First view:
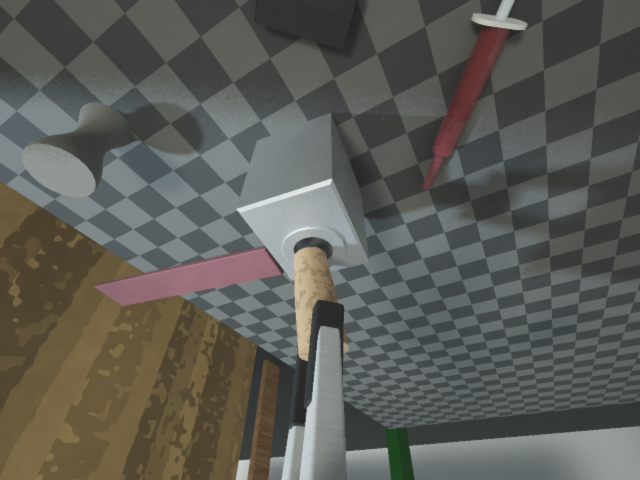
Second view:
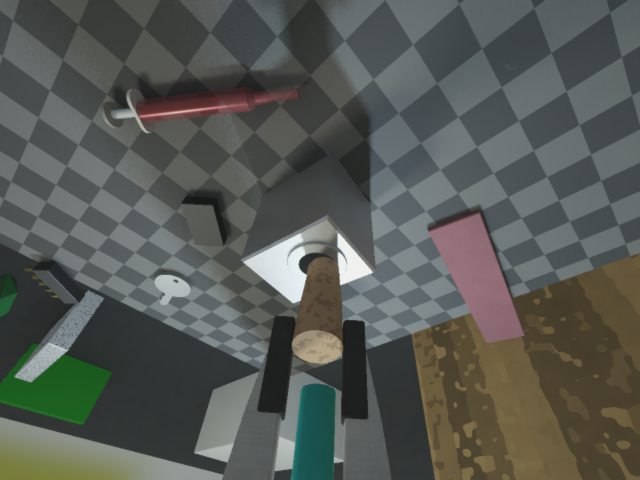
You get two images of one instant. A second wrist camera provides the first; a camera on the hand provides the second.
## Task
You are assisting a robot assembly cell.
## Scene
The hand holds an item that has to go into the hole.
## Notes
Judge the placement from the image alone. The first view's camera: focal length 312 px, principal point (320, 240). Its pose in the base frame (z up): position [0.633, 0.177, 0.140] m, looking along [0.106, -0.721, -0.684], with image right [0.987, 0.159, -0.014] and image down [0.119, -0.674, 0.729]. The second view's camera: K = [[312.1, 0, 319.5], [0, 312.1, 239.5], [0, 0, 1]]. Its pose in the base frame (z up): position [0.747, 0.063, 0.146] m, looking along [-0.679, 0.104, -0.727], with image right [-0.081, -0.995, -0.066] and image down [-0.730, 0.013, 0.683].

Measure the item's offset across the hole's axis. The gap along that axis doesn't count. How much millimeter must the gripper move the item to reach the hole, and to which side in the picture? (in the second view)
3.2 mm to the left

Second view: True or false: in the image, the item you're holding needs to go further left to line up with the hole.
True

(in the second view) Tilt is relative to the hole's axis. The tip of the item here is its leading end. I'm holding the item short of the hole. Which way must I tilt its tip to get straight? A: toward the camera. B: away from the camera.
A

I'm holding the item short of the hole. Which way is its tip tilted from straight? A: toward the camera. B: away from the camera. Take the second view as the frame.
B

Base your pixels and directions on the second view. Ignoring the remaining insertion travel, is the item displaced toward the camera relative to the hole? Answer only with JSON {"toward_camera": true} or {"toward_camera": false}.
{"toward_camera": false}

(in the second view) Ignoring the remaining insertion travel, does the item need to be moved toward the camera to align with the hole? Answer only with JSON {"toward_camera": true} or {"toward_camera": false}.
{"toward_camera": true}
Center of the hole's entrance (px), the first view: (313, 250)
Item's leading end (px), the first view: (309, 257)
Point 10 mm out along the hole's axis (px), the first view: (312, 269)
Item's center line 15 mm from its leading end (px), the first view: (314, 287)
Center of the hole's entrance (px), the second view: (316, 265)
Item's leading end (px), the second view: (323, 269)
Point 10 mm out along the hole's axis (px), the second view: (315, 283)
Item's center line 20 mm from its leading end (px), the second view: (321, 302)
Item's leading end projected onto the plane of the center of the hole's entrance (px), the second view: (324, 267)
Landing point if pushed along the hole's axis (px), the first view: (309, 255)

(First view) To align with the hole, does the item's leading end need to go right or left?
Right
